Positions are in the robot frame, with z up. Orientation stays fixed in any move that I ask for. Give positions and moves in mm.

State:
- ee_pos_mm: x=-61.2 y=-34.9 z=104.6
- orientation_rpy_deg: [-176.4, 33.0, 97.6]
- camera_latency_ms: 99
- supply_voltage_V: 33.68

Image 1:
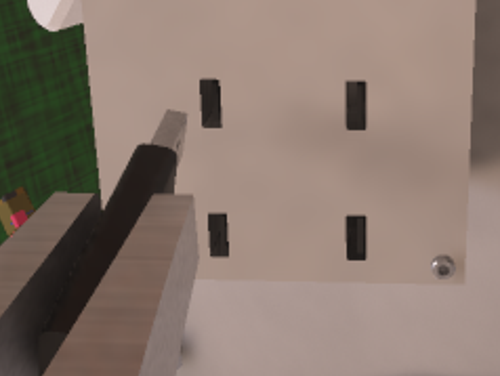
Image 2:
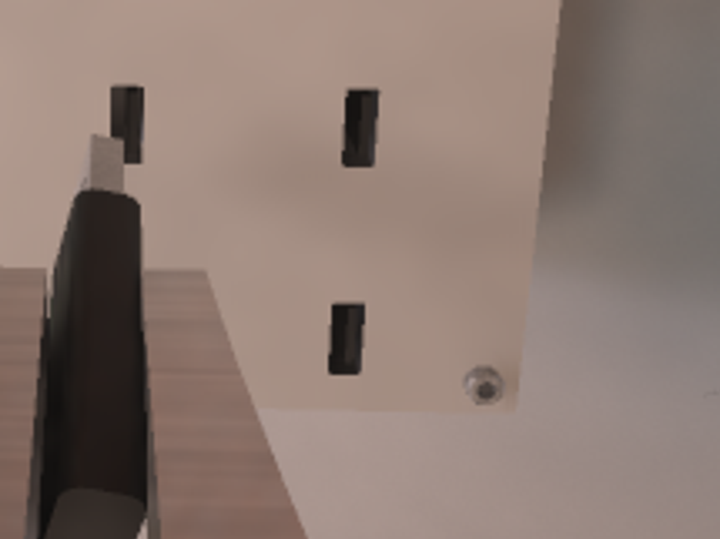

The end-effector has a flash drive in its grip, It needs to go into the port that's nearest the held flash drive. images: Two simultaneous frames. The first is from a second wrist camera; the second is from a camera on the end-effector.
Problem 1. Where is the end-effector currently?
x=-61.2 y=-34.9 z=104.6
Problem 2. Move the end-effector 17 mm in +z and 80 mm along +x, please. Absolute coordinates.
x=18.8 y=-34.9 z=121.6
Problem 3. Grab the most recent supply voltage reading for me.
33.68 V
